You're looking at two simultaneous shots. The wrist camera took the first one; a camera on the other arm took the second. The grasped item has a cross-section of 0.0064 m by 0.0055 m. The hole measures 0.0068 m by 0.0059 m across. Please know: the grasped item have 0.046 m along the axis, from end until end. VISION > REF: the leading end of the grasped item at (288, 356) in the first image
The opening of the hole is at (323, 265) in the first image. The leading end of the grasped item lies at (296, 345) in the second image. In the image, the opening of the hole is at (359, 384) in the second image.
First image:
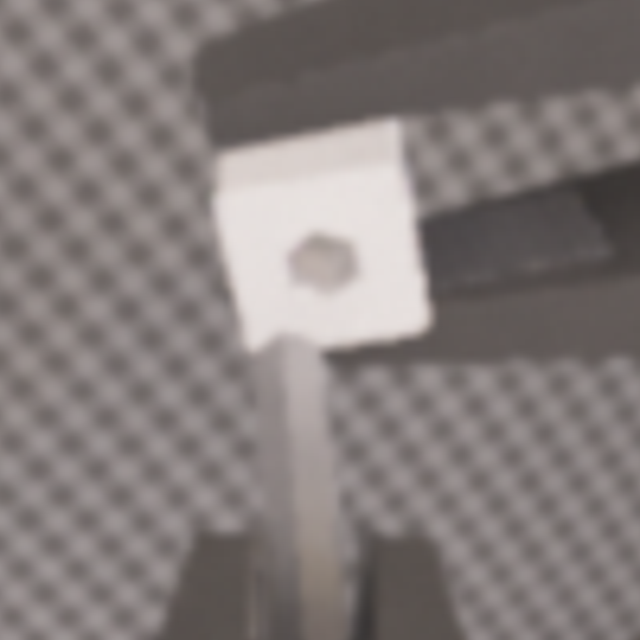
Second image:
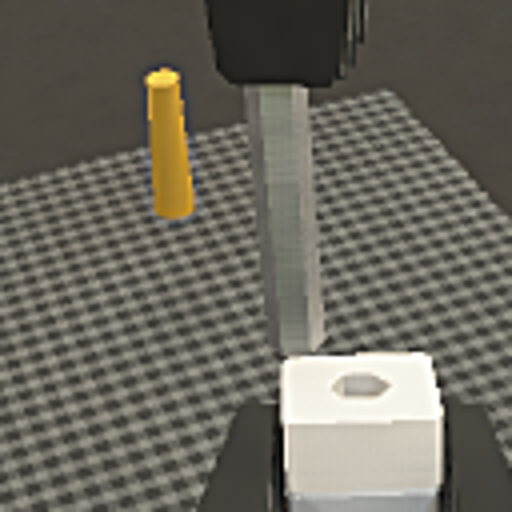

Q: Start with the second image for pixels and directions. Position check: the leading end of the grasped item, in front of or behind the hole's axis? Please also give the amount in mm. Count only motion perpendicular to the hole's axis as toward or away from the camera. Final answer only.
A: 4.2 mm behind
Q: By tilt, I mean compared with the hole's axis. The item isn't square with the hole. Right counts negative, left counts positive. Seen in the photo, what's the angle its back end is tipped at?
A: 2.0°
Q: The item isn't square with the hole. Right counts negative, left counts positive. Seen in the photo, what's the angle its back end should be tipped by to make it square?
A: -2.0°
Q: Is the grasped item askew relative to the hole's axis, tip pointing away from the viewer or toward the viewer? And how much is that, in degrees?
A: 1.4 degrees away
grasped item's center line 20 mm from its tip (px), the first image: (300, 506)
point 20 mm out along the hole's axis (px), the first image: (331, 402)
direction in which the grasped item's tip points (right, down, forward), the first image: [-0.01, -0.65, 0.76]
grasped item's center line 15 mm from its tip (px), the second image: (286, 218)
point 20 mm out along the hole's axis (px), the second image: (356, 209)
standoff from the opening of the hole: 3.0 mm
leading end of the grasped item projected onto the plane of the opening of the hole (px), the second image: (297, 369)
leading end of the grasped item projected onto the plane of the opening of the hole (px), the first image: (287, 337)
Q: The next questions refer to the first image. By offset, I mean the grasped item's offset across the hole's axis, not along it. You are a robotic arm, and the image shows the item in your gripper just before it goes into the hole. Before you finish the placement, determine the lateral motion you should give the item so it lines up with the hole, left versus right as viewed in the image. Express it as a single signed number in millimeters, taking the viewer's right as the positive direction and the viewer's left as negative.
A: +3.3 mm
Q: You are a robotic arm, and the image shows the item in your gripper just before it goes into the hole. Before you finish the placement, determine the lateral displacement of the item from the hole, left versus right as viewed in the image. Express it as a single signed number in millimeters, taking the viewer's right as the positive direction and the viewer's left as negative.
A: -3.3 mm
